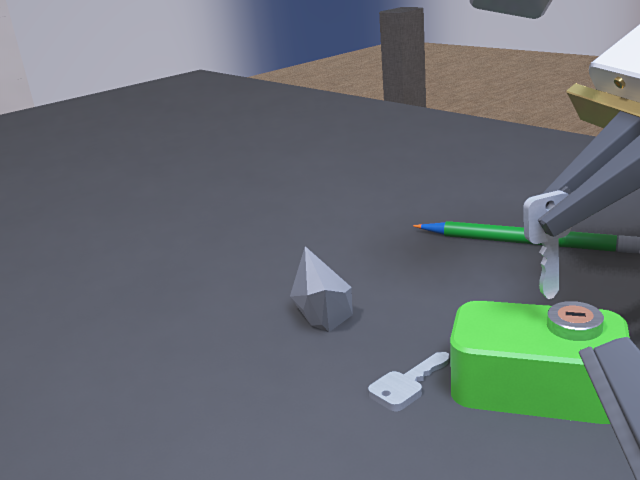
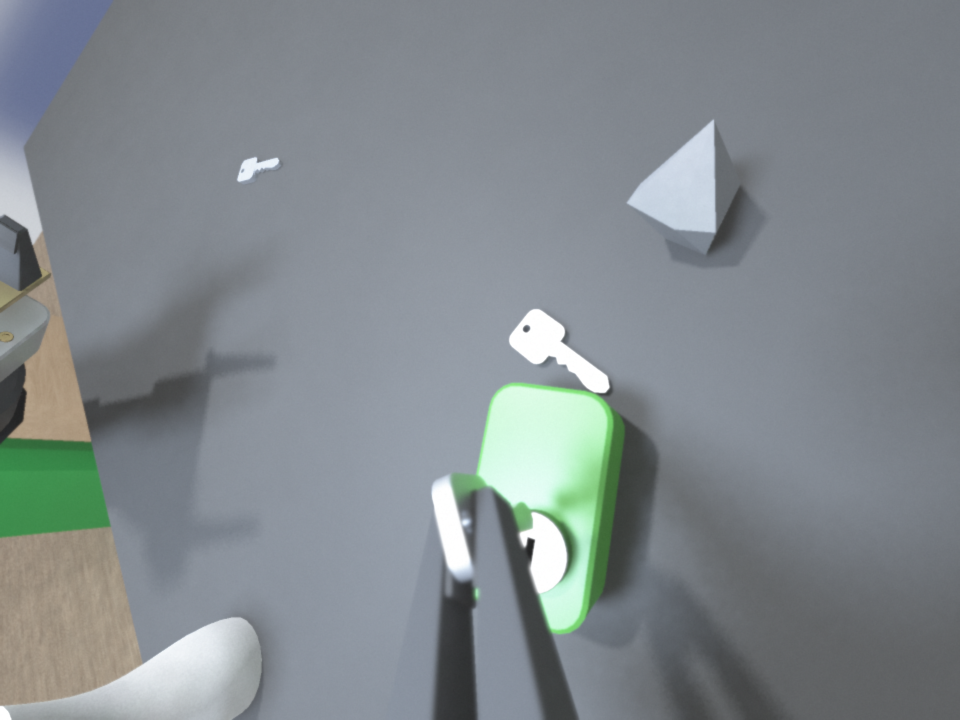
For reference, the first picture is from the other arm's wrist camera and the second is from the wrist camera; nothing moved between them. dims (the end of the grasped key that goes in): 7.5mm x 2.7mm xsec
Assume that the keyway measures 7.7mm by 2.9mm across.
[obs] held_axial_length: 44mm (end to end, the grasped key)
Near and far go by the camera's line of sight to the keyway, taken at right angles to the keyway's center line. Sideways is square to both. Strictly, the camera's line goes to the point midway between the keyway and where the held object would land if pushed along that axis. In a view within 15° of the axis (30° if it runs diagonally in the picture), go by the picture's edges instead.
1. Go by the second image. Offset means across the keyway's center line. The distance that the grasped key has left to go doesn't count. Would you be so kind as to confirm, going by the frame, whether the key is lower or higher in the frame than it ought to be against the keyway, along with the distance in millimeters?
Higher, 8.4 mm
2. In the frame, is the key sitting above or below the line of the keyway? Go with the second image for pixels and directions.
Above
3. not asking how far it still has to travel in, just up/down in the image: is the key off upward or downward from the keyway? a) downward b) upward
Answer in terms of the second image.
b
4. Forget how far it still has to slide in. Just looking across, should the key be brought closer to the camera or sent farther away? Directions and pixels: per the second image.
farther away
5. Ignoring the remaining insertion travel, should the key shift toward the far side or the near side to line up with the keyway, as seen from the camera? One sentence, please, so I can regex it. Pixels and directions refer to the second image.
It should shift toward the far side.
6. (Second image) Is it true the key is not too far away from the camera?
Yes
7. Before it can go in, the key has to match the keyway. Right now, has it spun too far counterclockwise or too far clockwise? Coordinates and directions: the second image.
counterclockwise
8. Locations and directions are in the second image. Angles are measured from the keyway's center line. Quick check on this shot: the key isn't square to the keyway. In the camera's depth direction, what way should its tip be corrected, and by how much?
Toward the camera, 2.7°
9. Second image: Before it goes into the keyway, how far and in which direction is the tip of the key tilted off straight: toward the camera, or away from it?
2.7° away from the camera
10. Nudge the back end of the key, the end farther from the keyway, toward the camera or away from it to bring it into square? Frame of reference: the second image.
Away from it
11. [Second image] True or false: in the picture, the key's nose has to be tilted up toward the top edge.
True
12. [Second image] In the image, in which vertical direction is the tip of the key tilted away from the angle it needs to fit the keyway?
Down
